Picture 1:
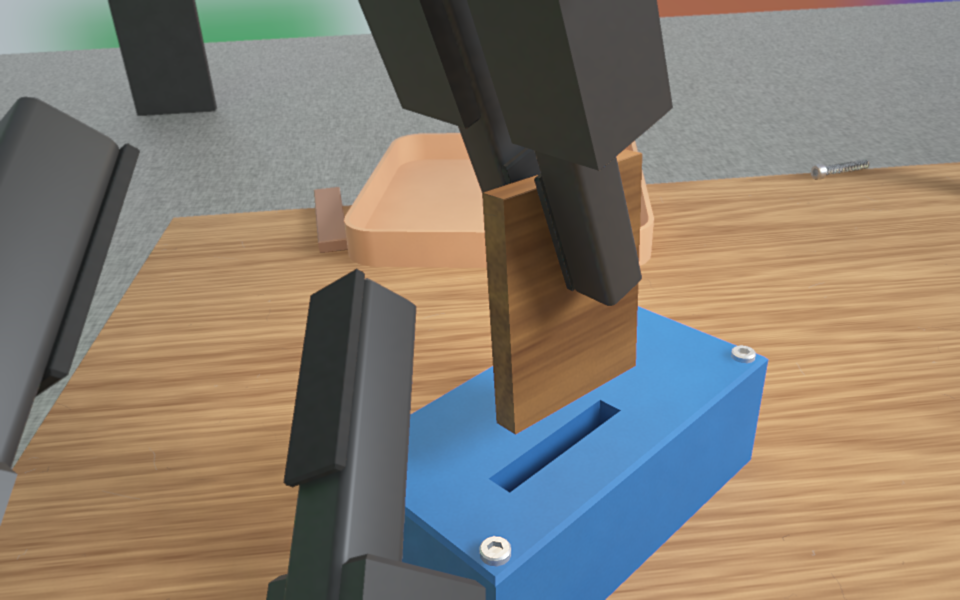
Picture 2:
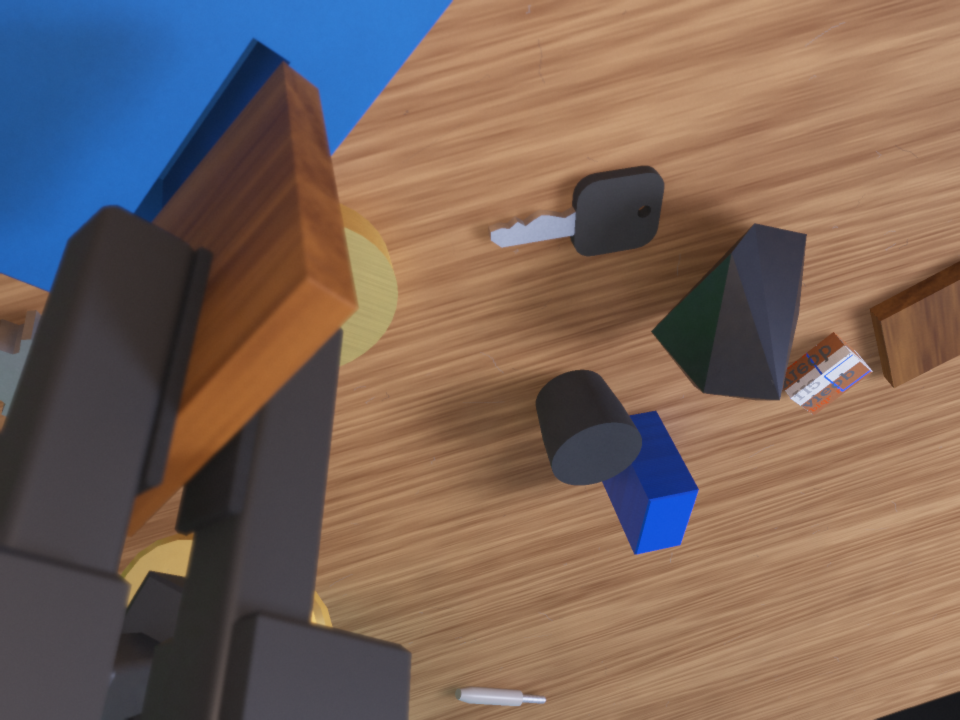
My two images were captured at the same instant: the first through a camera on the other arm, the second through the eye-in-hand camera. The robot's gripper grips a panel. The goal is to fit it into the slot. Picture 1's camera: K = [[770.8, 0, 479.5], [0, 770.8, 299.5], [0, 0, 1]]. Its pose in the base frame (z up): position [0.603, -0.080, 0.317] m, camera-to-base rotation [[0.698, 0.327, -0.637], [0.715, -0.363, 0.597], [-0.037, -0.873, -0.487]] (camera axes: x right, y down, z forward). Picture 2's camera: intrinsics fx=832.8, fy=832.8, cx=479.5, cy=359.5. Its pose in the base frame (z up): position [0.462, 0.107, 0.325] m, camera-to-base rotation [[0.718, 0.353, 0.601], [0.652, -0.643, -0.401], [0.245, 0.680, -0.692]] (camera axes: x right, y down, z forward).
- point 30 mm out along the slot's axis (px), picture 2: (206, 248)
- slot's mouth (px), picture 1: (558, 442)
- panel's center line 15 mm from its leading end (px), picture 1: (569, 342)
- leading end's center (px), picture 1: (569, 393)
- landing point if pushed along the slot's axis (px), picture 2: (216, 133)

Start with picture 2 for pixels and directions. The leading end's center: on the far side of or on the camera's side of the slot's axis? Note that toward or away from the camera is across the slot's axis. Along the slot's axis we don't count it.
camera's side
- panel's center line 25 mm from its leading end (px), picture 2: (215, 258)

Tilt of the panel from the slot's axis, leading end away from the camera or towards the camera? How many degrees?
3° away

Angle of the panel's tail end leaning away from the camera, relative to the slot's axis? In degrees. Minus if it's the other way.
-3

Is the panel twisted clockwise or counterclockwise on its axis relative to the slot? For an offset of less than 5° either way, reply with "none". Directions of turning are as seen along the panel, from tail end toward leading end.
none

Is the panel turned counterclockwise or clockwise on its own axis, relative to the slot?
clockwise

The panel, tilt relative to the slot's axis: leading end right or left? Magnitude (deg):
2° right

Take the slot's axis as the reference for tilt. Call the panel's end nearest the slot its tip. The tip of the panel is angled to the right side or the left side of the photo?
It is angled to the right side.

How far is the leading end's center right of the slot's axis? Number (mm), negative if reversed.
+2

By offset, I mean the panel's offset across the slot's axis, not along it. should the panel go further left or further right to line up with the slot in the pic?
further left
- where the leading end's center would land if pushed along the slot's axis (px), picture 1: (568, 436)
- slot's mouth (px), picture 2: (203, 148)
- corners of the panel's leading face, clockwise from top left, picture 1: (496, 423), (616, 357), (636, 366), (515, 435)
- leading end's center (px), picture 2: (218, 174)

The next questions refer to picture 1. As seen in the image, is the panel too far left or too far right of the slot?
Too far right

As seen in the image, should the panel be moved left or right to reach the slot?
Left

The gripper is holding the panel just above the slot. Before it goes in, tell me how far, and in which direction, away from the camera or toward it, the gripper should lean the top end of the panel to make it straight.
3 degrees, toward the camera

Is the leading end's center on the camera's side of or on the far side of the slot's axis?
far side
